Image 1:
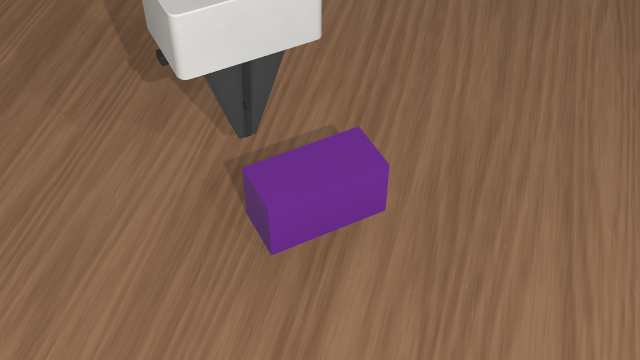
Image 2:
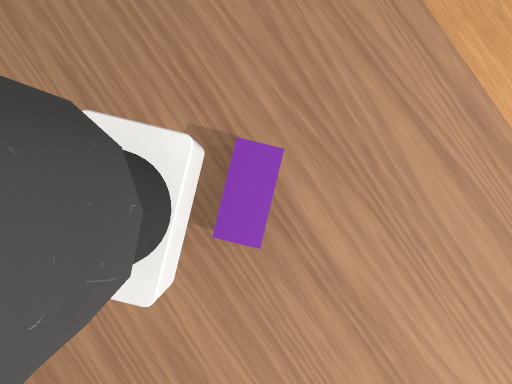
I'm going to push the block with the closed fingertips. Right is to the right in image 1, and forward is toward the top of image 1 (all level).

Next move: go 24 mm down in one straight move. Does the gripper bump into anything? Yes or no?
No
